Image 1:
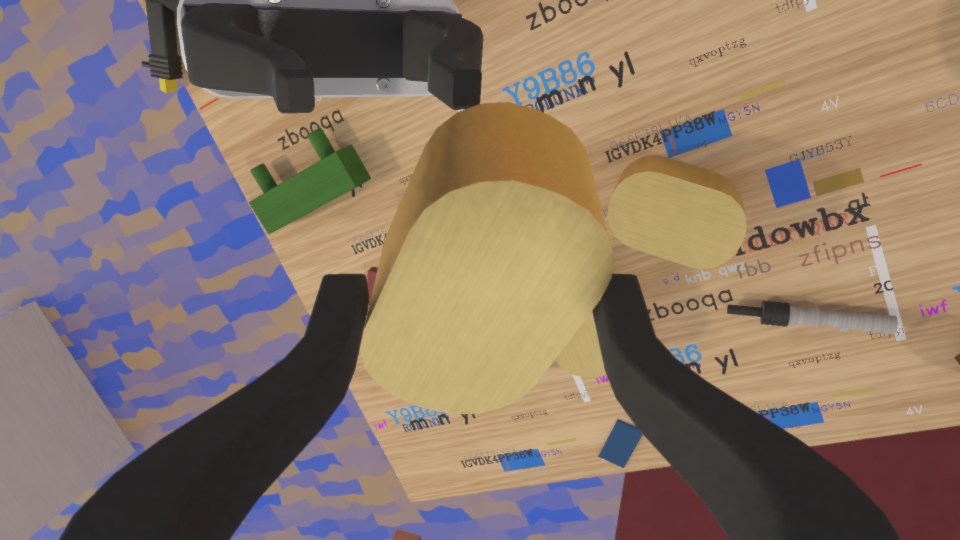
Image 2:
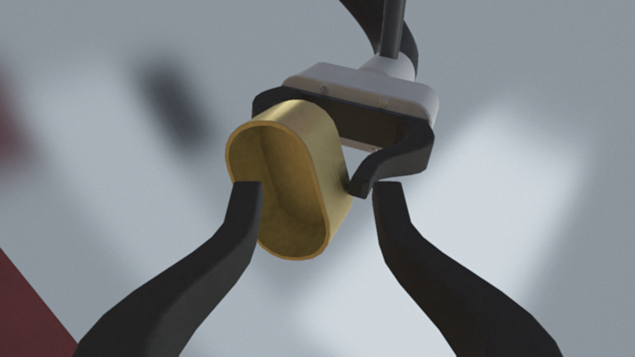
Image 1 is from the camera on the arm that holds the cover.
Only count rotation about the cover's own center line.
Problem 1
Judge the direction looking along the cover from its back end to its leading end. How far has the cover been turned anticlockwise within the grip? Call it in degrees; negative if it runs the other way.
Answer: -24
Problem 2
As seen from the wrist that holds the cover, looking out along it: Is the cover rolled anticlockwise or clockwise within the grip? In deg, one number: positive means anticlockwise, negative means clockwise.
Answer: -24
